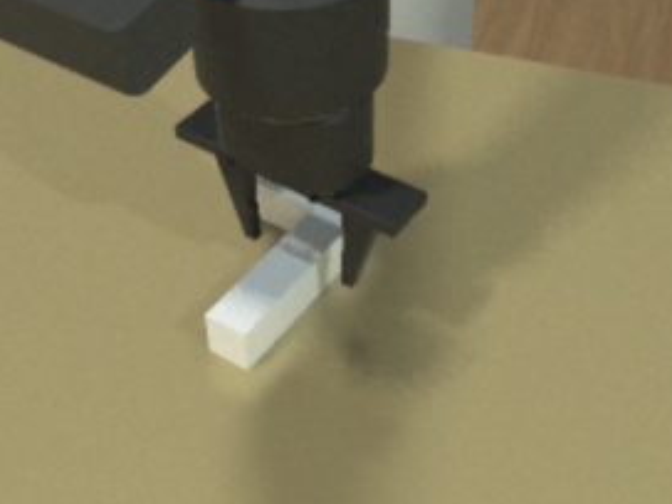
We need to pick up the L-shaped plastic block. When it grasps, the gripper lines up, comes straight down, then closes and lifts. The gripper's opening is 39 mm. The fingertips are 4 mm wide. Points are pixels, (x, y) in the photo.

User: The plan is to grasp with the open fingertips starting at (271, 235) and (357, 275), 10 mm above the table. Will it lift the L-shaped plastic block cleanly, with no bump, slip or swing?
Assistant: Yes
